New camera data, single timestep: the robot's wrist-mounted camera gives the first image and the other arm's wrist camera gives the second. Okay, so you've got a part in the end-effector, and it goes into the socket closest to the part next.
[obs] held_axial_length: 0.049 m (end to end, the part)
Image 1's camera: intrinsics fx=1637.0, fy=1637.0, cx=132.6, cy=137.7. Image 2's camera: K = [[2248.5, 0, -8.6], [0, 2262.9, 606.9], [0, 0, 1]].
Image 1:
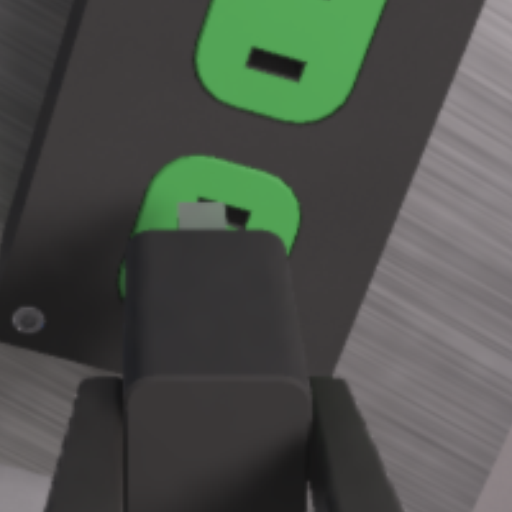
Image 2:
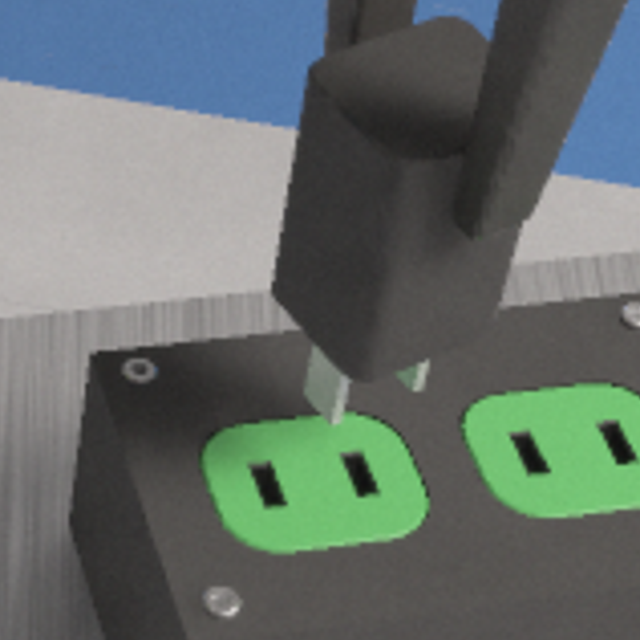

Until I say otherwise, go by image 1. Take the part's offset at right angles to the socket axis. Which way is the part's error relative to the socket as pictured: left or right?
Left

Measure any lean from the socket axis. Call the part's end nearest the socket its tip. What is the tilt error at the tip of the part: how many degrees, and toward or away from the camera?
2° toward the camera

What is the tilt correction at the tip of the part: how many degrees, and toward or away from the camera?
2° away from the camera

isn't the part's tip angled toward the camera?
yes

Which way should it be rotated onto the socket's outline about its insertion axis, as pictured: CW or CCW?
CW

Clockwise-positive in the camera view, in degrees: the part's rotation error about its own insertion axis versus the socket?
-17°

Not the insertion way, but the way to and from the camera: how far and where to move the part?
6.5 mm farther from the camera
